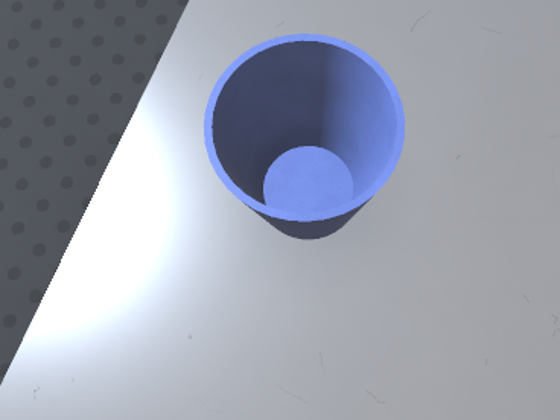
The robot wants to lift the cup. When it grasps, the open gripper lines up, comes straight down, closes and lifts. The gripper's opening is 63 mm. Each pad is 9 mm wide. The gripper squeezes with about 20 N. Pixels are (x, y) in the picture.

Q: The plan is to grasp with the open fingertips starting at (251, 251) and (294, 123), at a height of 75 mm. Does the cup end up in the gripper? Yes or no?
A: Yes
